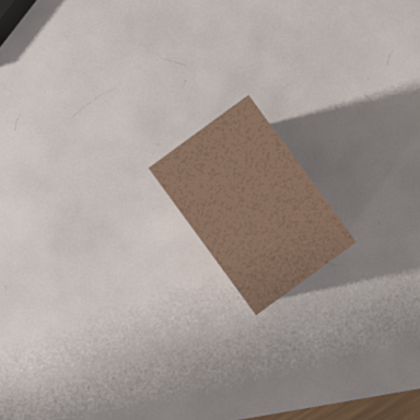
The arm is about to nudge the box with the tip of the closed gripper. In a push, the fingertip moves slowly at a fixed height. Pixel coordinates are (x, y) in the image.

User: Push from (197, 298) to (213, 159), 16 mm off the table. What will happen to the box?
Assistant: It slides, and turns clockwise by about 35° (seen from above).
